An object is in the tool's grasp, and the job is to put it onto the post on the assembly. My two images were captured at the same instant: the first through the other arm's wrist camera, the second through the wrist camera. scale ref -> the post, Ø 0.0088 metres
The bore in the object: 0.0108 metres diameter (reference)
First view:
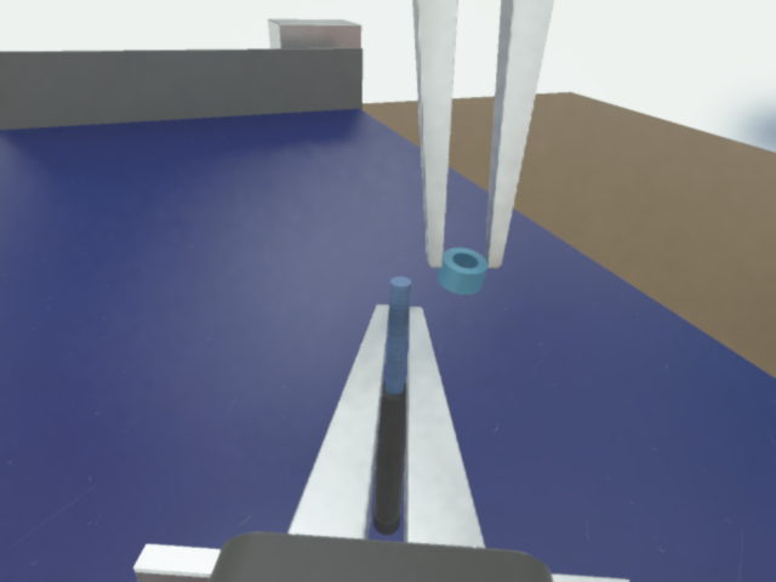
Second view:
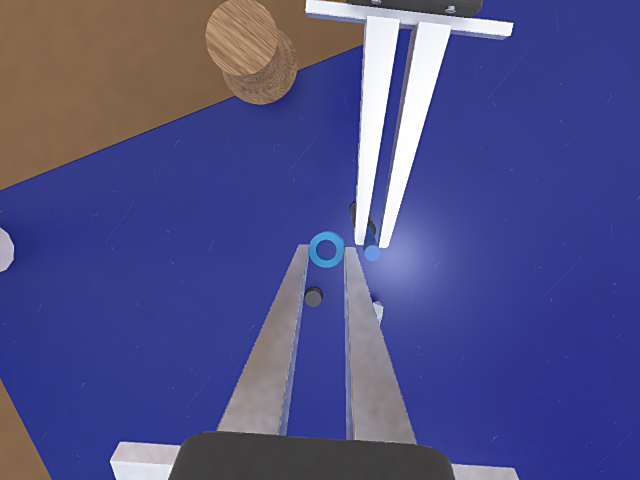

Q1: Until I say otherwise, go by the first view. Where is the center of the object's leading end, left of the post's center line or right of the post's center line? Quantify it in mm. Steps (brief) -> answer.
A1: Leading end at (459, 281), post at (400, 281)
Gap along the axis ≈ 1.7 mm
Pushed straight on, it lands at (458, 285)
Its miss has a component of 58.2 px right
Scale that way ≈ 2.4 px/mm
Offset = 58.2 / 2.4 = 24.3 mm
=> 24.3 mm right
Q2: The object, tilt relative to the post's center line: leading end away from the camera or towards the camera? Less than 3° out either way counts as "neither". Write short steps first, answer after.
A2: If it were straight, the object would be seen about 62° from end-on
It's seen about 55° from end-on
Its back end leans 62 - 55 = 7° towards the camera, so its leading end points away from the camera
=> Away
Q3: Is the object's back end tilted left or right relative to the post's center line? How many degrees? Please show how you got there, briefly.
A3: Leading end at (459, 281)
10 mm back along its center line: (465, 261)
If it were straight, that would be at (462, 259)
The difference has a component of 2.7 px right
At about 2.5 px/mm, that's 2.7 / 2.5 = 1.1 mm
Its back end leans asin(1.1 / 10) = 6° that way, so its leading end points left
=> 6° right
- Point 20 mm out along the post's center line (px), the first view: (403, 237)
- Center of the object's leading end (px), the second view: (328, 248)
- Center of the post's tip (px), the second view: (372, 253)
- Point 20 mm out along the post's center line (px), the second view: (376, 263)
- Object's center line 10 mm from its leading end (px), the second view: (326, 249)
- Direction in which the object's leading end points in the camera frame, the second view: [0.13, -0.07, 0.99]
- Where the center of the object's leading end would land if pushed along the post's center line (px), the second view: (328, 247)
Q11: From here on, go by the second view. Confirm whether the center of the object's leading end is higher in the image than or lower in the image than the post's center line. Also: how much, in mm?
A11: 3.0 mm higher
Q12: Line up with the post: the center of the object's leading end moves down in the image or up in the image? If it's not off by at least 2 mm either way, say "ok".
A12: Down
